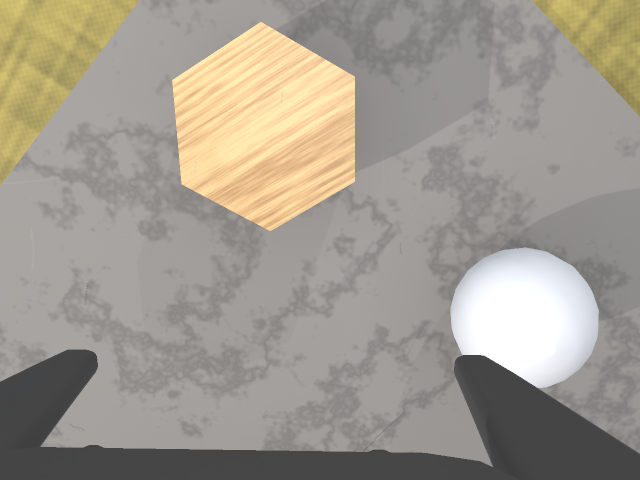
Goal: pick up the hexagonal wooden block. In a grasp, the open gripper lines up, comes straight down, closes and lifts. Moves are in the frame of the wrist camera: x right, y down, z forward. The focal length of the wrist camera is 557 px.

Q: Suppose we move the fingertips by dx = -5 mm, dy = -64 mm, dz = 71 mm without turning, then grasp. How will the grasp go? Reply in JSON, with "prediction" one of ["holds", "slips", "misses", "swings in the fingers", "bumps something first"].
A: {"prediction": "holds"}

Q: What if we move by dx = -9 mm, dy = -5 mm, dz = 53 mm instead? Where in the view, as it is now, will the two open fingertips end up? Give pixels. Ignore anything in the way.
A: (136, 306) and (384, 310)

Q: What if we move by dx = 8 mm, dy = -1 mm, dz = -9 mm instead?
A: (122, 367) and (506, 372)

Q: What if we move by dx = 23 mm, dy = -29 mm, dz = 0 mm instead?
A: (202, 229) and (559, 234)
